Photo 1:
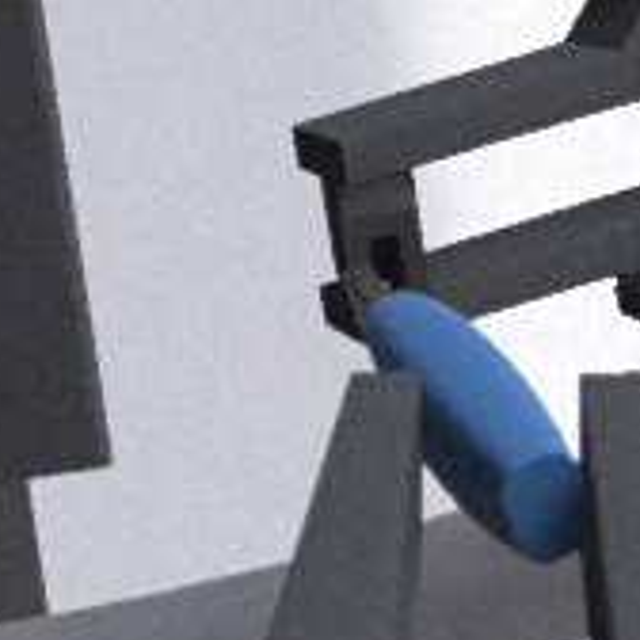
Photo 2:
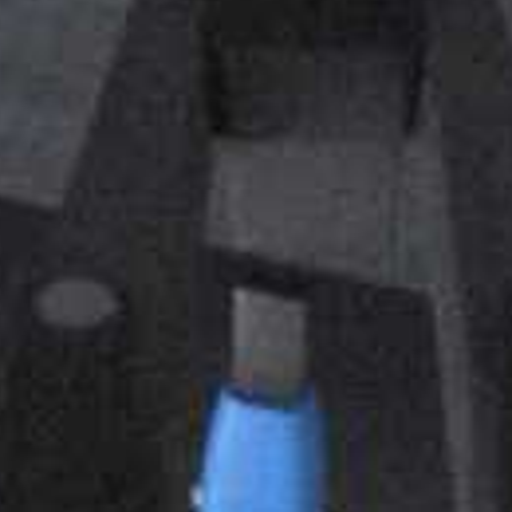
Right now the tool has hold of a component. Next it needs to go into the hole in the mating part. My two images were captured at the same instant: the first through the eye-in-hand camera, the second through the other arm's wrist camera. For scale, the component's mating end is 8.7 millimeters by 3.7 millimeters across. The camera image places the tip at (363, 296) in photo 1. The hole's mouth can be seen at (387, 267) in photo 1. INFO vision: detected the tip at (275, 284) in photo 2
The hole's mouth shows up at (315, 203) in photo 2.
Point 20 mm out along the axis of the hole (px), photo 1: (402, 315)
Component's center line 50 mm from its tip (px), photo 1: (473, 421)
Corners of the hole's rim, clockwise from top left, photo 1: (369, 240), (396, 235), (405, 294), (378, 298)
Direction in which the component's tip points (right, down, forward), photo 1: [-0.29, -0.33, 0.90]
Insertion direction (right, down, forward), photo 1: [-0.15, -0.42, 0.90]
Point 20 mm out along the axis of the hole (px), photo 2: (315, 307)
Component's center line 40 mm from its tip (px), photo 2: (263, 487)
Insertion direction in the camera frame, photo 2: [0.00, -0.64, -0.77]
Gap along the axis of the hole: 22.7 mm
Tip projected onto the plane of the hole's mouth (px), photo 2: (271, 166)
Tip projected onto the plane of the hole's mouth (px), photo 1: (350, 242)
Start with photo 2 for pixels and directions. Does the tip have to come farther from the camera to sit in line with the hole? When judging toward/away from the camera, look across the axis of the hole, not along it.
No
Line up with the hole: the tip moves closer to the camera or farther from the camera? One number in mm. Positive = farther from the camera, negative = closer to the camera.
-4.8
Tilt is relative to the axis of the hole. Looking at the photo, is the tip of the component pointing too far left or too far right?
It's pointing too far right.
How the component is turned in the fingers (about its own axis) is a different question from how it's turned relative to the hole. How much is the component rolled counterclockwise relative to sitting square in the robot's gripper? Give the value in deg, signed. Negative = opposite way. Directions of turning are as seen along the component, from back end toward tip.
19.2
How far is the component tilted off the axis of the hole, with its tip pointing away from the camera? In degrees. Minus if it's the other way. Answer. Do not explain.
8.6
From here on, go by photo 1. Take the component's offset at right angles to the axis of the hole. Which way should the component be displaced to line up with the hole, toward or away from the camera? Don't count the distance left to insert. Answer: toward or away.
away
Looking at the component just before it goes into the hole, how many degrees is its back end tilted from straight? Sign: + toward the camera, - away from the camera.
+2.3°
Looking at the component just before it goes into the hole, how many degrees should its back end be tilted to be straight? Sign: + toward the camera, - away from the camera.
-2.3°
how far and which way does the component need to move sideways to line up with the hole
4.1 mm right
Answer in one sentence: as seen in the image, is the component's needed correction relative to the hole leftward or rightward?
Its needed correction is rightward.
